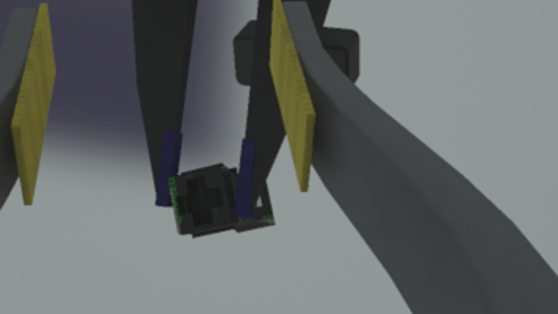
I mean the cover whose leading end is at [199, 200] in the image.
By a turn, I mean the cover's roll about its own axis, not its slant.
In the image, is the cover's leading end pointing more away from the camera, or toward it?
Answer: toward
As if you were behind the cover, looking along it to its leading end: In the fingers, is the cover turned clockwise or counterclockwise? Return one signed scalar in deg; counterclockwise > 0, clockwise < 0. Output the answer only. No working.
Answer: -19
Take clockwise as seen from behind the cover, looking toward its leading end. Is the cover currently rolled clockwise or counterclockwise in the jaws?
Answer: clockwise
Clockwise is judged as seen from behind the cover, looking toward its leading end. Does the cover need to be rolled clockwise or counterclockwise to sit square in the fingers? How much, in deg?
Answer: 19° counterclockwise
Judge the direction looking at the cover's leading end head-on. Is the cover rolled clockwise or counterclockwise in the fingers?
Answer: counterclockwise
